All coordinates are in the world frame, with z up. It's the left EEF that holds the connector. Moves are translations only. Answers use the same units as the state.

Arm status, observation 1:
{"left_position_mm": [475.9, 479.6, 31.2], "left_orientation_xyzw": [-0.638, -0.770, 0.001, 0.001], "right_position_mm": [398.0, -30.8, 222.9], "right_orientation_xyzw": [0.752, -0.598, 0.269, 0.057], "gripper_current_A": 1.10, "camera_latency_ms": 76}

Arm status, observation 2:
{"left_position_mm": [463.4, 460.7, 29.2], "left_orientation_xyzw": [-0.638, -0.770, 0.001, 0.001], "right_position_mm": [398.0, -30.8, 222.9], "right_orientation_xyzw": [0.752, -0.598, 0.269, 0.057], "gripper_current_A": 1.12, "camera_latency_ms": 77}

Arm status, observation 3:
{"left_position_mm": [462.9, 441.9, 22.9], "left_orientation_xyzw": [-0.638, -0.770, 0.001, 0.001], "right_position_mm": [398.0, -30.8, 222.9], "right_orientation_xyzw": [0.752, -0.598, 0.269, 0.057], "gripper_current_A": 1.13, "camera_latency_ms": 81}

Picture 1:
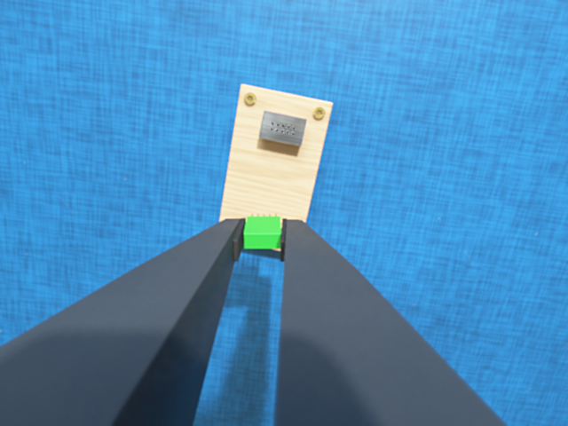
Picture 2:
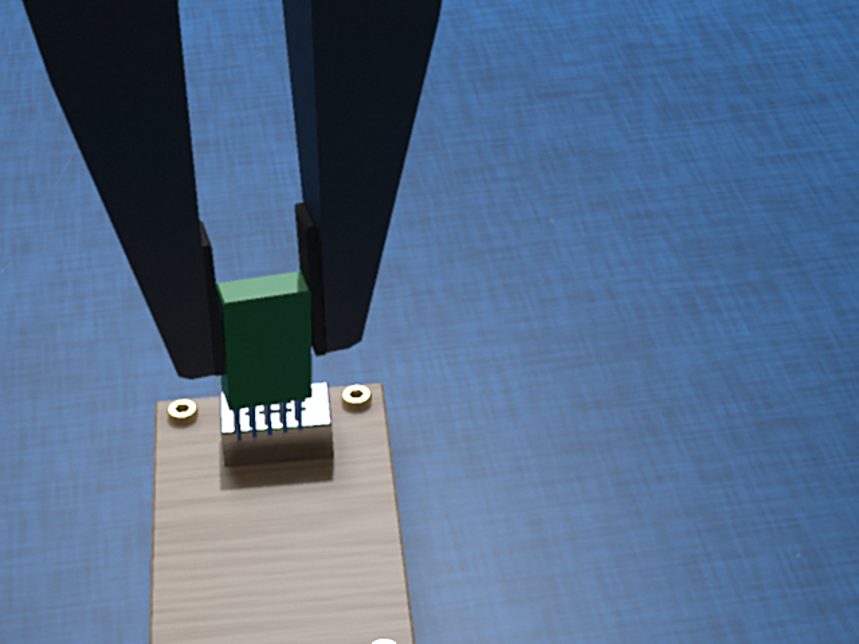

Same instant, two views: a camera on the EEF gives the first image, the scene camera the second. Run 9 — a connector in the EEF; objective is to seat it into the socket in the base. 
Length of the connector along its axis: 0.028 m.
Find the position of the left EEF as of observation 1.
[475.9, 479.6, 31.2]

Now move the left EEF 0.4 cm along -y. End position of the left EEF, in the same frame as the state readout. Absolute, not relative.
[462.9, 437.9, 22.9]
